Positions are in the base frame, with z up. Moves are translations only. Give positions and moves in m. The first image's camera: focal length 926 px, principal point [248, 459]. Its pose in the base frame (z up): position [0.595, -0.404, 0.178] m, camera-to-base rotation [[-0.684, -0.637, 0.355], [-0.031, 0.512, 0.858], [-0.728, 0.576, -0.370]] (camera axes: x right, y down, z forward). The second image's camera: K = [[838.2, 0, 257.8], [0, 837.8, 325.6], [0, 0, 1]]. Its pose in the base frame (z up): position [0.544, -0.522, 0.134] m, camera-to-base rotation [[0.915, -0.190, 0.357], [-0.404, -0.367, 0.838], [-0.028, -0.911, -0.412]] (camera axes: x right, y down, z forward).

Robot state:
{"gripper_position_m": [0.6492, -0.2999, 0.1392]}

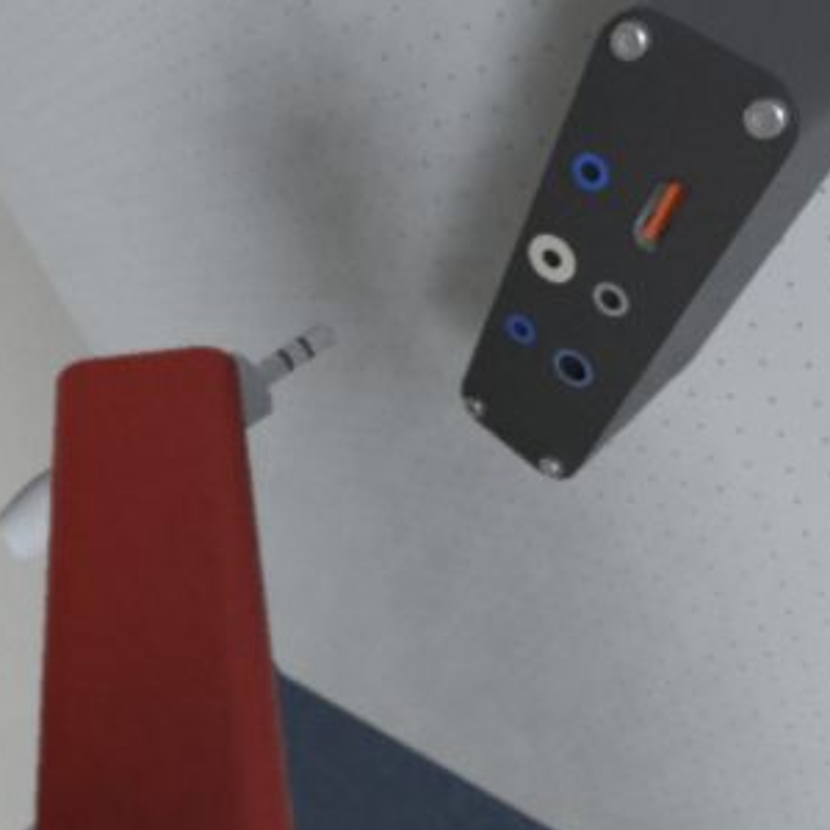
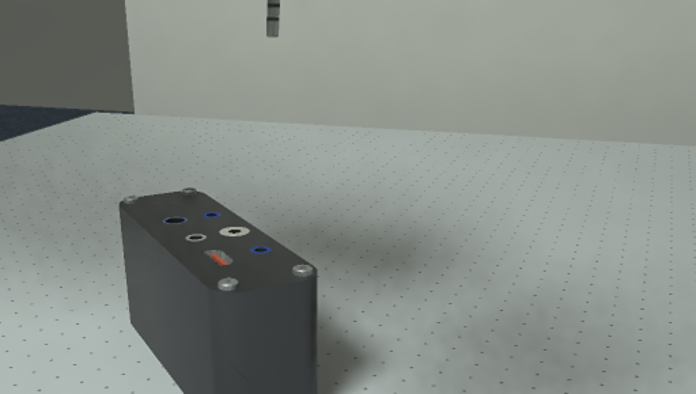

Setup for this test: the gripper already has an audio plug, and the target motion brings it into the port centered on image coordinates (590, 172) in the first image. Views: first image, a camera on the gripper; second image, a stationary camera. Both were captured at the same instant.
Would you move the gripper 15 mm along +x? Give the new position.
[0.6642, -0.2999, 0.1392]
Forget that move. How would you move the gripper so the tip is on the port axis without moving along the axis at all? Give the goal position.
[0.6468, -0.2931, 0.1392]
